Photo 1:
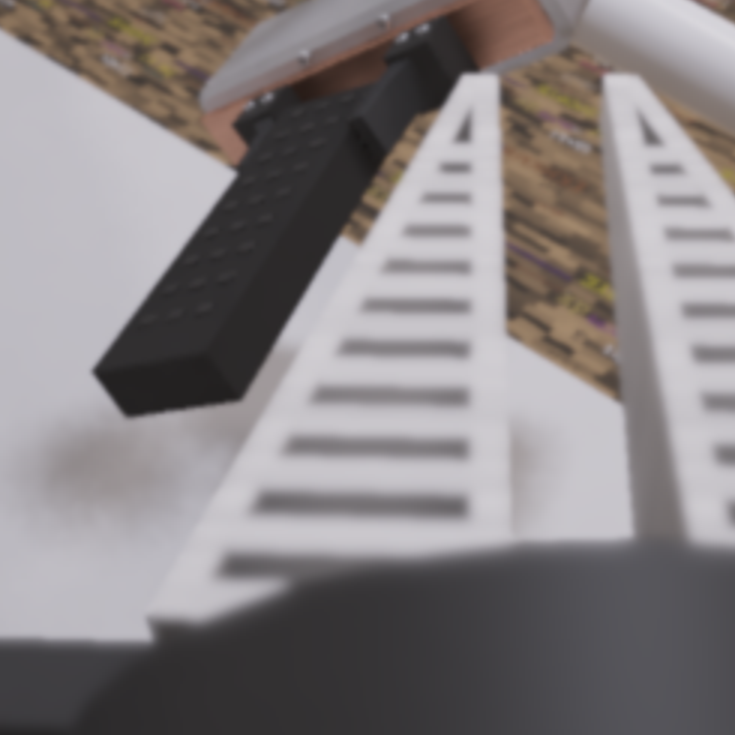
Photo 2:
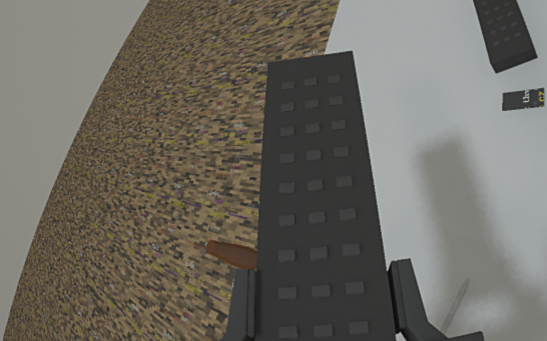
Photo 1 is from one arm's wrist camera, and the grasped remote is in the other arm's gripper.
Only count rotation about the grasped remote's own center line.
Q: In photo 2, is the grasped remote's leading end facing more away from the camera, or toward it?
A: away
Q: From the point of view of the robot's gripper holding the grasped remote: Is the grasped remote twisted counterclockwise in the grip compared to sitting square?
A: yes
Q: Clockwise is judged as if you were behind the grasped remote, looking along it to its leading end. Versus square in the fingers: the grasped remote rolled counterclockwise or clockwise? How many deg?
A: 6° counterclockwise
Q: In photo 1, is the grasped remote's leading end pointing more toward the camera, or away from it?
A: toward
